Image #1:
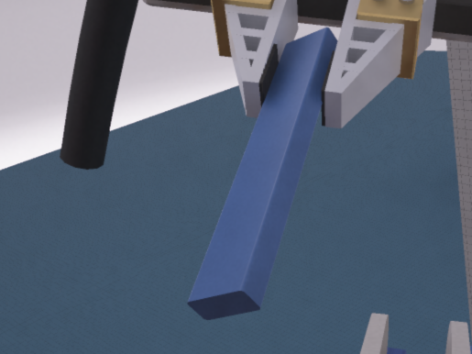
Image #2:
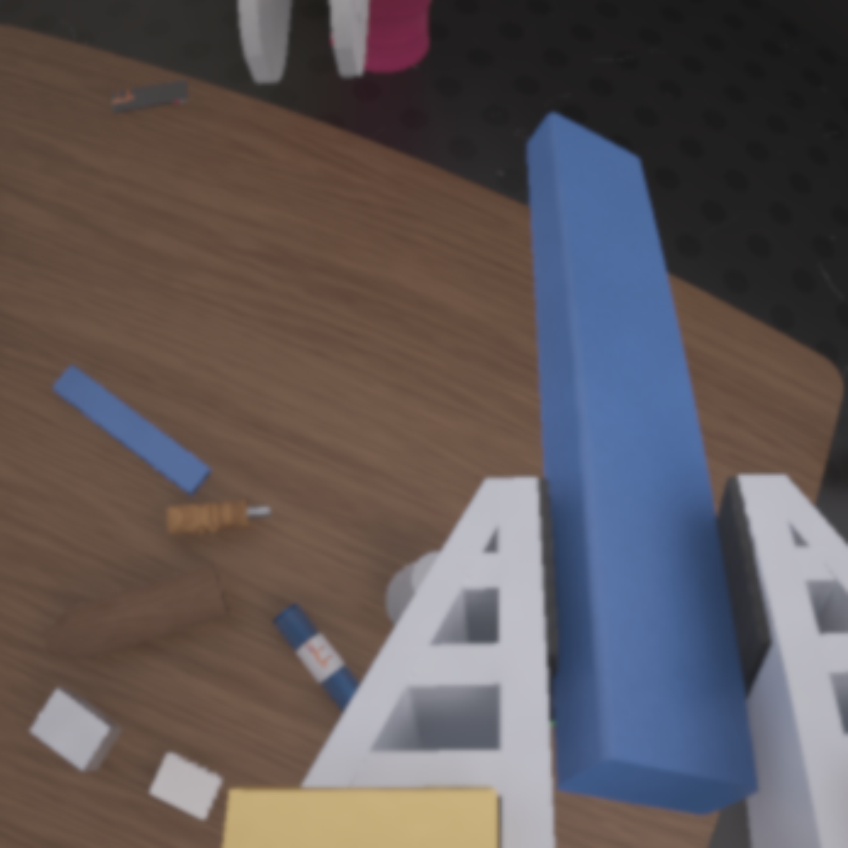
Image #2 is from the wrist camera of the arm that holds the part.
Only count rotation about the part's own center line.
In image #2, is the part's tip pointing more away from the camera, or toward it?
away

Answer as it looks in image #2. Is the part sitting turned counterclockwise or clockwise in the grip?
clockwise

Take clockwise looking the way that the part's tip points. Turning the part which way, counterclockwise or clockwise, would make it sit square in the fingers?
counterclockwise

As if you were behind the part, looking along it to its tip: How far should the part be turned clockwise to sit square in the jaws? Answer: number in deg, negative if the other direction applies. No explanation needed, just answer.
-31

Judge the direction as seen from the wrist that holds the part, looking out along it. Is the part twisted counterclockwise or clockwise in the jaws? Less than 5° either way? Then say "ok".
clockwise
